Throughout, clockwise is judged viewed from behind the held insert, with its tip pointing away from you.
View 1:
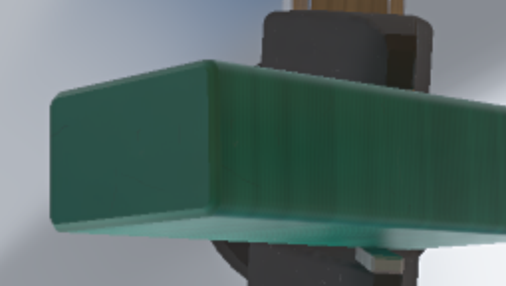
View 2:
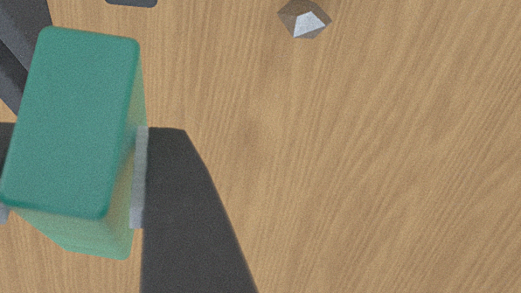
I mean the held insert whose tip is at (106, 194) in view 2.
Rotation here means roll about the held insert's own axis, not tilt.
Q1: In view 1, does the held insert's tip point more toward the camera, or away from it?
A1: toward
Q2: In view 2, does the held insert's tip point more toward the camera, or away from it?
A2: away
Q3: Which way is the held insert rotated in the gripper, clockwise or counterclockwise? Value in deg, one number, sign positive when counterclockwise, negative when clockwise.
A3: -8
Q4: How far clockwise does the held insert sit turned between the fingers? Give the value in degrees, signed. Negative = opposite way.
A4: +8
